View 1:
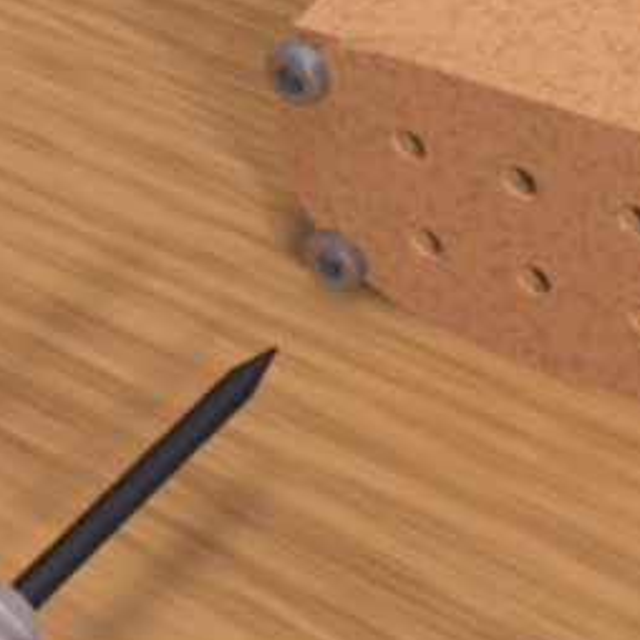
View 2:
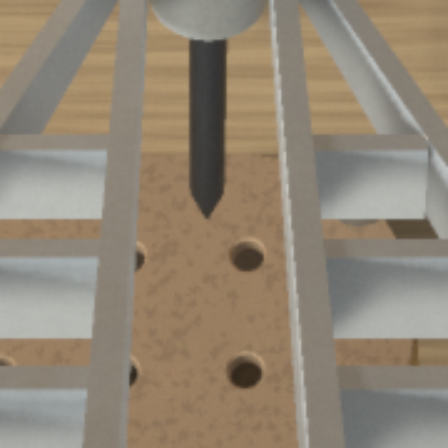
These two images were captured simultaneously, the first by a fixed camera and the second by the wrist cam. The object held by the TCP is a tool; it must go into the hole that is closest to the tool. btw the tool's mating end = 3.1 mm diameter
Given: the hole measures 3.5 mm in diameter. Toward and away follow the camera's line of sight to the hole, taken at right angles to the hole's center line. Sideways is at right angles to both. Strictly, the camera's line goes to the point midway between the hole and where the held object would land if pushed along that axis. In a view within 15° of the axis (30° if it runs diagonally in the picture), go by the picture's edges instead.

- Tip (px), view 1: (276, 347)
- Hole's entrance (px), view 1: (408, 145)
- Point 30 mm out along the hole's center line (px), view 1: (216, 354)
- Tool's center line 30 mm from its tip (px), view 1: (27, 593)
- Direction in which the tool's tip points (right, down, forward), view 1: [0.60, -0.52, 0.61]
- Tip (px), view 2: (206, 216)
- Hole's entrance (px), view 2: (245, 370)
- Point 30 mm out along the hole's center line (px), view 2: (215, 225)
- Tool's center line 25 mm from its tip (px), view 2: (207, 54)
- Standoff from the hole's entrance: 24.3 mm
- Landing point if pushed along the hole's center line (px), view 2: (231, 333)
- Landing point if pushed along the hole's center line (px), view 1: (426, 180)
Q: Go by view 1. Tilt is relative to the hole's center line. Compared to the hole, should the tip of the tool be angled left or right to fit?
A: Left.
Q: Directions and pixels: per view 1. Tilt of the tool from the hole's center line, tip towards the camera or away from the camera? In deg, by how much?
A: Towards, 5.9°
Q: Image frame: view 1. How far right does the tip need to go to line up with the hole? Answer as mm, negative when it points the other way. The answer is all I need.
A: -3.5
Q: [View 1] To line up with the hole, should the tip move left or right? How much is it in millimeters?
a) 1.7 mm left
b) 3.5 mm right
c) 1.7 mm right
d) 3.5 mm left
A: d
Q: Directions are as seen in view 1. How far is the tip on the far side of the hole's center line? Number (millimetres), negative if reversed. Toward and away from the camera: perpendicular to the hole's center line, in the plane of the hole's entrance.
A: +2.2
